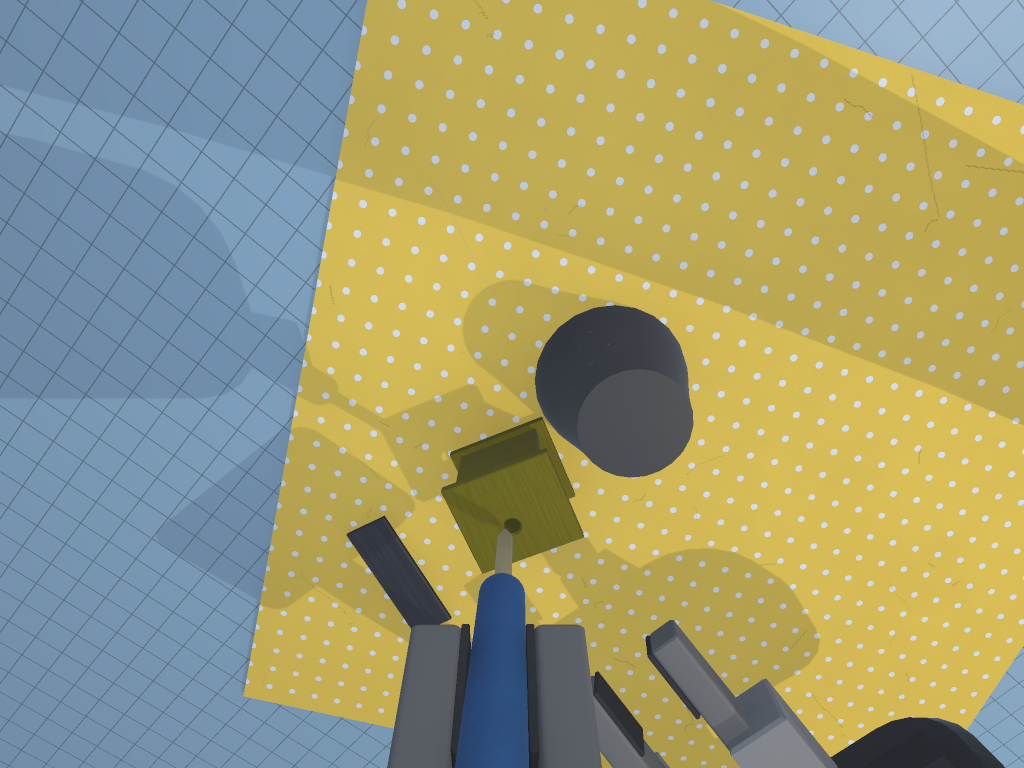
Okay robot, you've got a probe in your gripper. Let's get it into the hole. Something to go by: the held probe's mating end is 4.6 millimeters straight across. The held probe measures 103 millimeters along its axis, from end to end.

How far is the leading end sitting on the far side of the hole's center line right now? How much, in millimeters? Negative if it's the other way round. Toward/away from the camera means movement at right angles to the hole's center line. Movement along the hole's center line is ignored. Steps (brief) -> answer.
Leading end at (505, 529), hole at (512, 526)
Gap along the axis ≈ 1.4 mm
Pushed straight in, it lands at (505, 527)
Its miss has a component of 0.8 px farther from the camera
Scale that way ≈ 2.78 px/mm
Offset = 0.8 / 2.78 = 0.3 mm
Answer: 0.3

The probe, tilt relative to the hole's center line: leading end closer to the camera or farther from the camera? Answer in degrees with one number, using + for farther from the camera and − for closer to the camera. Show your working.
Leading end at (505, 529)
50 mm back along its center line: (500, 615)
If it were straight, that would be at (503, 647)
The difference has a component of 30.5 px closer to the camera
At about 3.6 px/mm, that's 30.5 / 3.6 = 8.5 mm
Its back end leans asin(8.5 / 50) = 10° that way, so its leading end points farther from the camera
Answer: 10

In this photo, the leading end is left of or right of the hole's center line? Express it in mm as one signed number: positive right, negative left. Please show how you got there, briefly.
Leading end at (505, 529), hole at (512, 526)
Gap along the axis ≈ 1.4 mm
Pushed straight in, it lands at (505, 527)
Its miss has a component of 6.5 px left
Scale that way ≈ 3.17 px/mm
Offset = 6.5 / 3.17 = 2.1 mm
Answer: -2.1
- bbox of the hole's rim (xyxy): [503, 519, 520, 534]
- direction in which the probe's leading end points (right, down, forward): [0.01, -0.13, 0.99]
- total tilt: 10°
